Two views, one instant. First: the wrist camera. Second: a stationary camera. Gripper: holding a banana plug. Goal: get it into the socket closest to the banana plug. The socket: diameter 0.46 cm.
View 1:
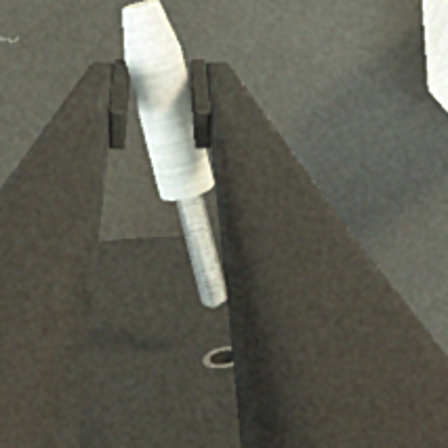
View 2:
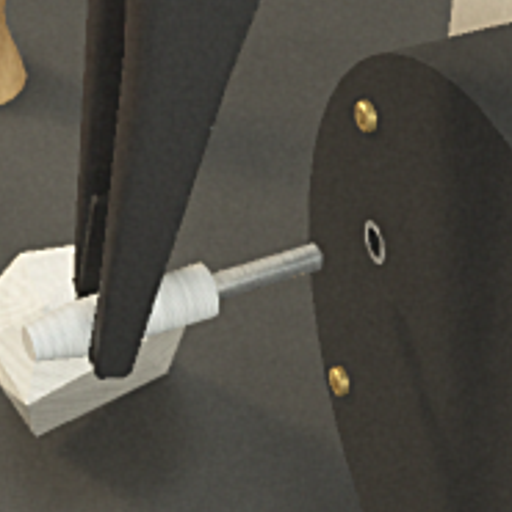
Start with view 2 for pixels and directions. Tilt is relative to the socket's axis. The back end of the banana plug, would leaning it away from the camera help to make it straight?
Yes
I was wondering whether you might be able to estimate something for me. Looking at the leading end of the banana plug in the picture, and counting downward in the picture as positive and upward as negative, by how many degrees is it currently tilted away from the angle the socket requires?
-2°
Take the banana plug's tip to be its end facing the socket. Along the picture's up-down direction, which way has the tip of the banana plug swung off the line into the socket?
Upward
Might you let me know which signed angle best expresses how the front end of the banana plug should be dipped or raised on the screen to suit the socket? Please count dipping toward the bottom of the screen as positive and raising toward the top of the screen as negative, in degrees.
+2°
